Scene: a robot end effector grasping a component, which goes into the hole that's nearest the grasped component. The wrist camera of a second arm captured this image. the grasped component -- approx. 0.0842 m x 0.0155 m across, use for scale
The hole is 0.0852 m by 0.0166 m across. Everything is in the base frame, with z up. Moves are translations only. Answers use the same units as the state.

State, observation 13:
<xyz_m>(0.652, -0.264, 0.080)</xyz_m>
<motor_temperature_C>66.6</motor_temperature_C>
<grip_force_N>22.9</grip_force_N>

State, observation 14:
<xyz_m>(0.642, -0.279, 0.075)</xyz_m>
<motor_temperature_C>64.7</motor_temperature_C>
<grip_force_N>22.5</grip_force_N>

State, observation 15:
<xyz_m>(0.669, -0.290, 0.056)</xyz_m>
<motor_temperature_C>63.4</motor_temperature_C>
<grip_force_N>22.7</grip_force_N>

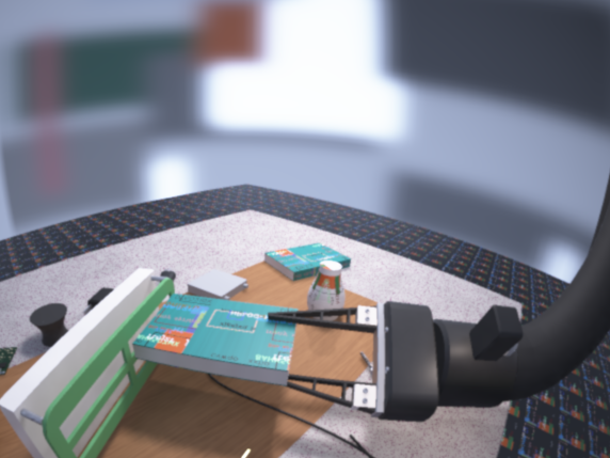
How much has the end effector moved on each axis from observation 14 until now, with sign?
(0.027, -0.011, -0.019)

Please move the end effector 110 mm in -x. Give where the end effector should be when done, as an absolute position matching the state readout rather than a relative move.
(0.559, -0.290, 0.056)
